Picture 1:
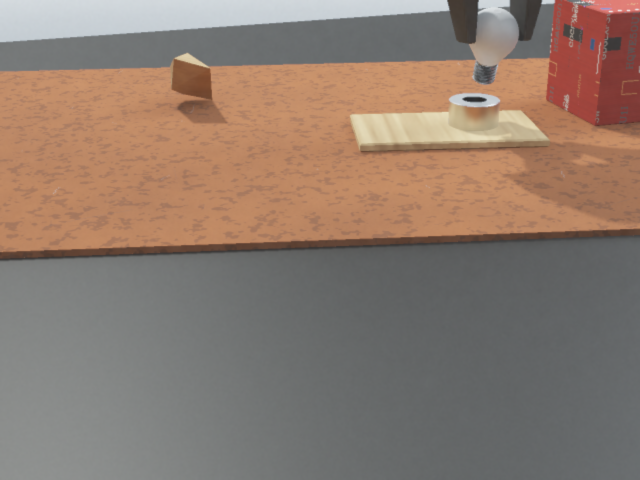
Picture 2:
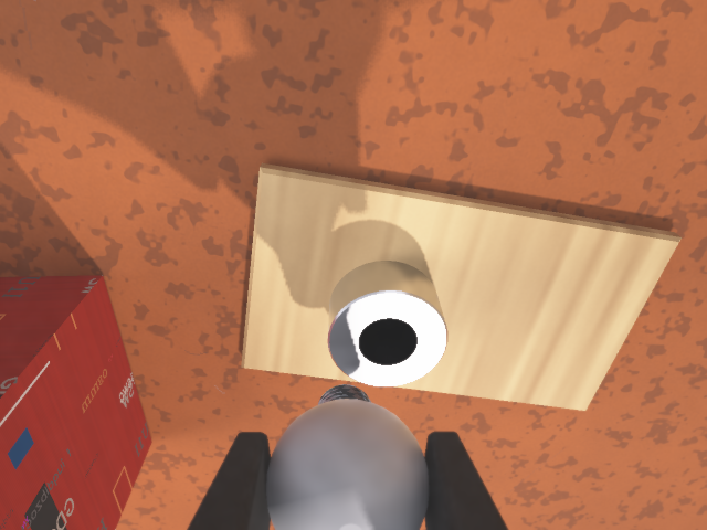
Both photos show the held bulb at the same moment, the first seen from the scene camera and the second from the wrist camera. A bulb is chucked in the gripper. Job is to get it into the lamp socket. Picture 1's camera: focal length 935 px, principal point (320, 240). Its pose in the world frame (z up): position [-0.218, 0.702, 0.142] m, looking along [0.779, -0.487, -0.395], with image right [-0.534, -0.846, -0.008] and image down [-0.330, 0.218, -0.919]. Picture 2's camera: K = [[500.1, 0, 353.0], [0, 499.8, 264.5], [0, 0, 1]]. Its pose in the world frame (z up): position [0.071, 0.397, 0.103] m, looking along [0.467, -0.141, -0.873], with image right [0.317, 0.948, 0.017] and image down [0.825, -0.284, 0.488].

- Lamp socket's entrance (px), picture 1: (474, 99)
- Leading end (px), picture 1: (483, 78)
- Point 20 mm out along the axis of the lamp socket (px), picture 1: (476, 60)
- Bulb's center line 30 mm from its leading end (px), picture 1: (493, 28)
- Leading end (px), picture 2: (344, 409)
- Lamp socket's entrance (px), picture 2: (388, 342)
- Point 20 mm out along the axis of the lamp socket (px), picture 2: (396, 411)
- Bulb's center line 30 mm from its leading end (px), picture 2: (348, 492)
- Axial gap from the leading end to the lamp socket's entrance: 7.3 mm
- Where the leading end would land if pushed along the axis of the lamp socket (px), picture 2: (344, 385)
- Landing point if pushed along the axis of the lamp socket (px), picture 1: (482, 92)
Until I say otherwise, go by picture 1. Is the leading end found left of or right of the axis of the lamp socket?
Right
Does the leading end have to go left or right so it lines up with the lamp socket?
Left
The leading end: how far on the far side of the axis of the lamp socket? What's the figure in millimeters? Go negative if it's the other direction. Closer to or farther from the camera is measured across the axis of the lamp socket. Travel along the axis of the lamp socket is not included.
14.9
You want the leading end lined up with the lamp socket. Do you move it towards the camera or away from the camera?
Towards
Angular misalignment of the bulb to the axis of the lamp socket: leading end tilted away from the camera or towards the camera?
Away
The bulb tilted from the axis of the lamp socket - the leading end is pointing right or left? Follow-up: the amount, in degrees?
Left, 7°
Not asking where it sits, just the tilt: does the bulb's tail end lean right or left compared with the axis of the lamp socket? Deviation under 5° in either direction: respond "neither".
Right
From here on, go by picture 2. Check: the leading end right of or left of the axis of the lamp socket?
Left
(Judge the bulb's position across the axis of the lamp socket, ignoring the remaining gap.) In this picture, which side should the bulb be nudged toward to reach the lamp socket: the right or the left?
It should be nudged toward the right.
